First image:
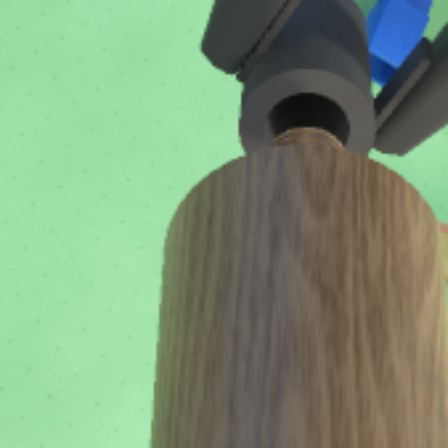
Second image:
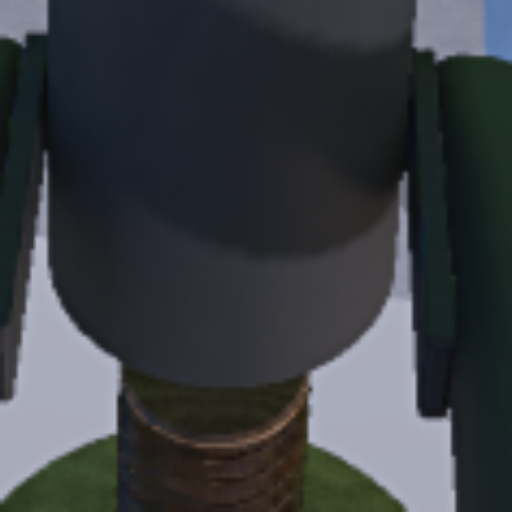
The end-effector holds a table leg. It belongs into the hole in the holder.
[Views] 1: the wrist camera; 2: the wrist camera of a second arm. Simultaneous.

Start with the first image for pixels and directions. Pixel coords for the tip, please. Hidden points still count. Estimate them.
[306, 160]
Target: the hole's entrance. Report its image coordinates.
[307, 129]
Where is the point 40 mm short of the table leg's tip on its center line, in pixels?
[301, 393]
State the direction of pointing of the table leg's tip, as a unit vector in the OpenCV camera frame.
[0.02, -0.51, 0.86]
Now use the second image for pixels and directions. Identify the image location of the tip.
[215, 360]
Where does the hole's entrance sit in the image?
[221, 248]
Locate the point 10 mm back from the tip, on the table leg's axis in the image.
[209, 503]
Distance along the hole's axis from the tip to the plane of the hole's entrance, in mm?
7.3 mm
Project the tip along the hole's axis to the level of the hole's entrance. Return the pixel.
[219, 249]
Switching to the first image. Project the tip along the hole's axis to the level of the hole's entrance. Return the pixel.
[306, 129]
